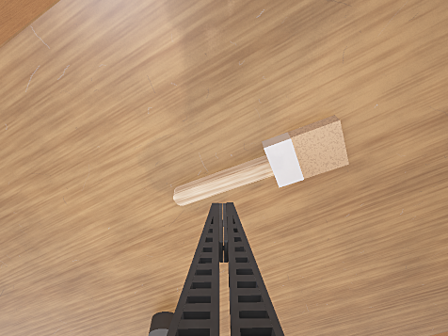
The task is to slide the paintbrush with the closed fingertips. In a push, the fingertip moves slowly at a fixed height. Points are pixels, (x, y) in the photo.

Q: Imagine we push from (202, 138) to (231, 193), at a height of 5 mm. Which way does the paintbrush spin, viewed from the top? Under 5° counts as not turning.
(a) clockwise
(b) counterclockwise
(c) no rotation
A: b
